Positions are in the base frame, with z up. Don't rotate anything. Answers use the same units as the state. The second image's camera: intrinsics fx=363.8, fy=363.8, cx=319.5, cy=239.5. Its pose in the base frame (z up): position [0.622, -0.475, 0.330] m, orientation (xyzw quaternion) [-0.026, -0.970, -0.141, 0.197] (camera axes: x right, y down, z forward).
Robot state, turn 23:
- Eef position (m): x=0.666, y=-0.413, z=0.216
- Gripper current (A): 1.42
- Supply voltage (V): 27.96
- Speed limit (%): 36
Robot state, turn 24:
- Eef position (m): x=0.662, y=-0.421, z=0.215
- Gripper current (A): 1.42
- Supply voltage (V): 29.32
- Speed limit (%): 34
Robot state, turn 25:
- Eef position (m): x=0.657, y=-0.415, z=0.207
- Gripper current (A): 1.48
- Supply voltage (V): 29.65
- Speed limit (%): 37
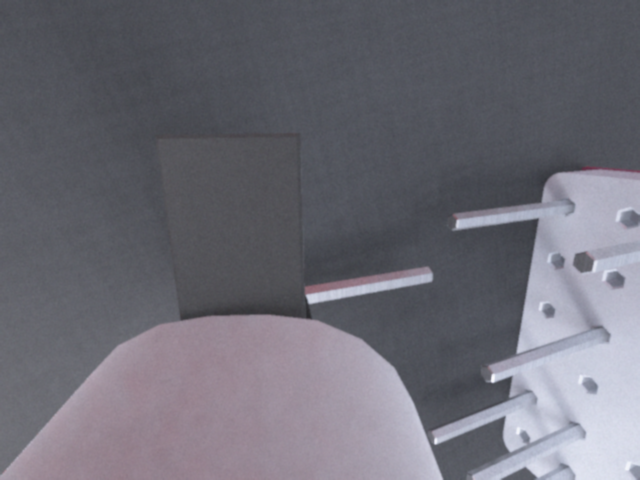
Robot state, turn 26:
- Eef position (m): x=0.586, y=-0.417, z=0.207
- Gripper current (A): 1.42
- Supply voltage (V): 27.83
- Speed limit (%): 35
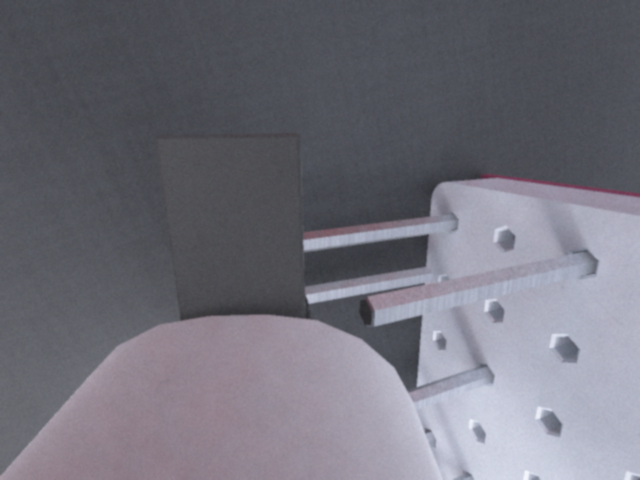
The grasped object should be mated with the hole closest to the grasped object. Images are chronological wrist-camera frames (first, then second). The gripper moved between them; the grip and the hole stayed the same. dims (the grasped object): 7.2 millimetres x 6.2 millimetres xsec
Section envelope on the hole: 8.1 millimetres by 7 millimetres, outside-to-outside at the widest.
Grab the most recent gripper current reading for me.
1.42 A
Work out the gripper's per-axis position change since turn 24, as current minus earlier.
x=-0.076, y=0.004, z=-0.008
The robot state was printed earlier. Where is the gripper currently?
x=0.586, y=-0.417, z=0.207
